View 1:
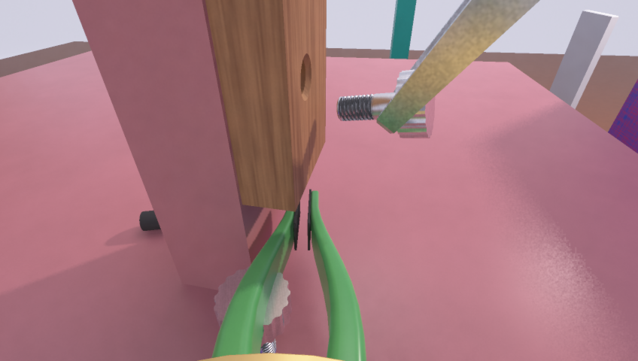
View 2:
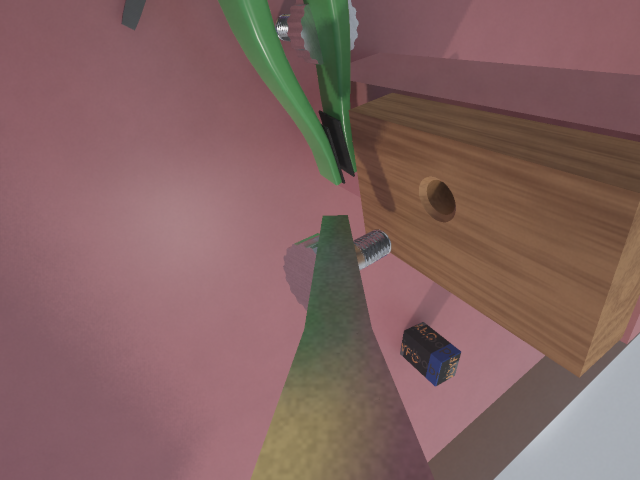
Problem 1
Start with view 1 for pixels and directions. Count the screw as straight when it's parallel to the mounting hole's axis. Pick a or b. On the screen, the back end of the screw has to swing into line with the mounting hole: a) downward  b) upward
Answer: a
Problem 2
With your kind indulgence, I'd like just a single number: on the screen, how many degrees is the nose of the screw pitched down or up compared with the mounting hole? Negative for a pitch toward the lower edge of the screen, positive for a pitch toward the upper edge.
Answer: -7°
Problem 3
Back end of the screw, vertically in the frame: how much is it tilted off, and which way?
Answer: 7°, up
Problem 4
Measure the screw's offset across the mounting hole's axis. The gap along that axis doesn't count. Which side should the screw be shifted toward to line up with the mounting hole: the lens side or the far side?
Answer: the lens side
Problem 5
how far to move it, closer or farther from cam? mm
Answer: closer, 30 mm
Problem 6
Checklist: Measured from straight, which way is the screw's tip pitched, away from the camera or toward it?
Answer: The tip is pitched 16° away from the camera.
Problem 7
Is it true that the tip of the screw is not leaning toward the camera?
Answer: Yes
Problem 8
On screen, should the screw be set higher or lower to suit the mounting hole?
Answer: higher
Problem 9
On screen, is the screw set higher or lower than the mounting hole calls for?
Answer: lower
